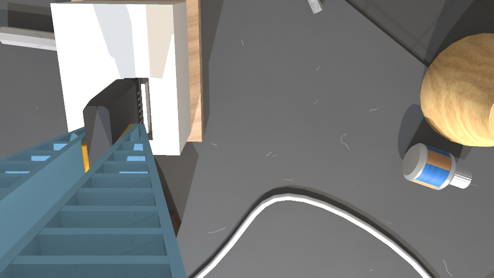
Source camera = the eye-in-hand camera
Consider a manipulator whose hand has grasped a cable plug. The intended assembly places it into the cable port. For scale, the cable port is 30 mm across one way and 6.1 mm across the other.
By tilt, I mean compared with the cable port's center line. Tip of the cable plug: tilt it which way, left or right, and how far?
3° to the right

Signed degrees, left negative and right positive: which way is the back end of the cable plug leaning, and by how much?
+3°

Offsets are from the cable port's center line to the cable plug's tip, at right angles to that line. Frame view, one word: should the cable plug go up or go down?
down
